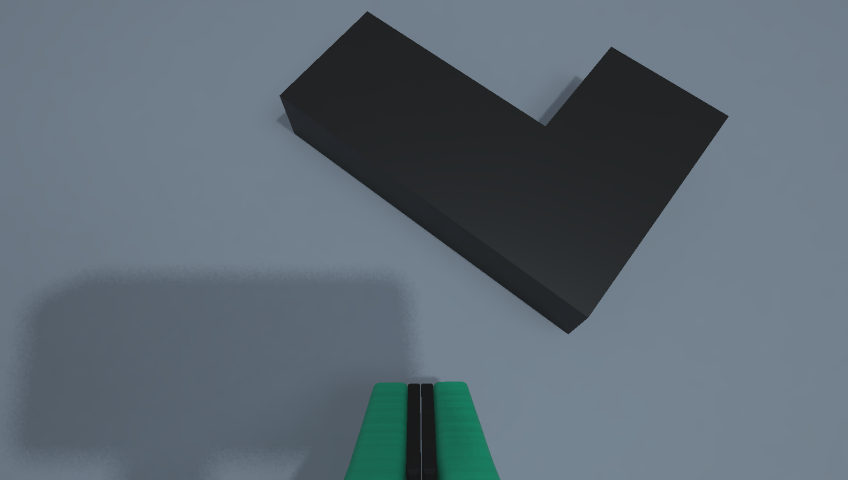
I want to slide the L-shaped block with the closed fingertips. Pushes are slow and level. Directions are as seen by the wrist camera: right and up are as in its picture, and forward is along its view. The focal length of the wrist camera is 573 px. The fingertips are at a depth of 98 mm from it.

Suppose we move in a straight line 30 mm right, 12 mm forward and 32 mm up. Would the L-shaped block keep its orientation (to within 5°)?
No
